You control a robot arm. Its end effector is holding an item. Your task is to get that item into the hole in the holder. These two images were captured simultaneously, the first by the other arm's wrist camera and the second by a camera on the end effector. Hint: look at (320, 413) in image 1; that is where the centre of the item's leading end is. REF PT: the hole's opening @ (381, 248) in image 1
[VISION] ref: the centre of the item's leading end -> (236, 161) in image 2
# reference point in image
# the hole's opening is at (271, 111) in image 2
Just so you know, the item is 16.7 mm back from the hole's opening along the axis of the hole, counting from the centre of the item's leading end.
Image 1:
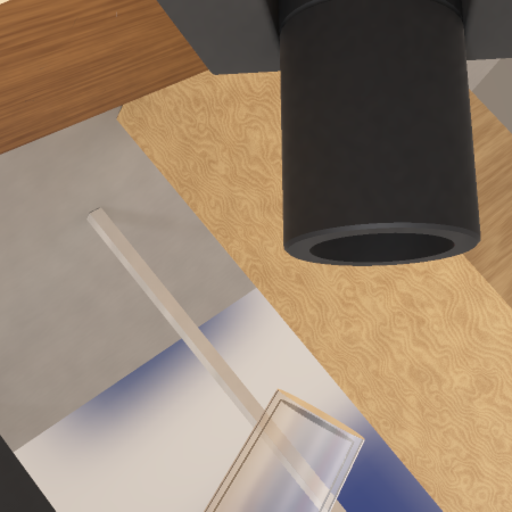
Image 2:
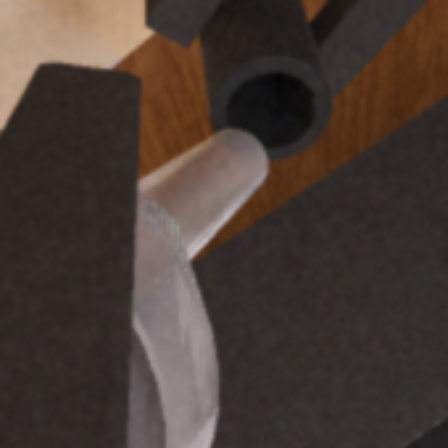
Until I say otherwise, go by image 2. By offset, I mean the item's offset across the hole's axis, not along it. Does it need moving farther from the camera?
Yes.

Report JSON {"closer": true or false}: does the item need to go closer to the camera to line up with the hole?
{"closer": false}

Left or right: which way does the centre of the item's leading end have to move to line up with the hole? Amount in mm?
right, 7.0 mm

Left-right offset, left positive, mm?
7.0 mm

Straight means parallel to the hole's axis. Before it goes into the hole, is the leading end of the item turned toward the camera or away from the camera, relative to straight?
away
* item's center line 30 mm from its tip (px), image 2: (149, 231)
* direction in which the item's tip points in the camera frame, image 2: [0.44, -0.35, 0.83]
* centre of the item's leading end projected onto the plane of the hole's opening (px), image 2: (227, 105)
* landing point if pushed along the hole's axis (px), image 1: (316, 256)

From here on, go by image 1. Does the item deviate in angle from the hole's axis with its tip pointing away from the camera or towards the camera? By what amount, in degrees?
towards, 4.2 deg

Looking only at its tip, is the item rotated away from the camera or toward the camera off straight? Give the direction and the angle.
Toward the camera, 4.2°
